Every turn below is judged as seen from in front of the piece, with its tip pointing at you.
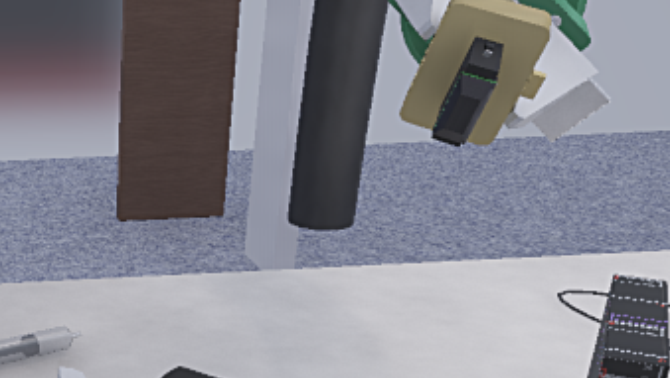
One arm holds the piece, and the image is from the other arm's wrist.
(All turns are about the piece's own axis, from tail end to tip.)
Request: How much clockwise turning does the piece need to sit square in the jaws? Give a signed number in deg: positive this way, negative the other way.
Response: +27
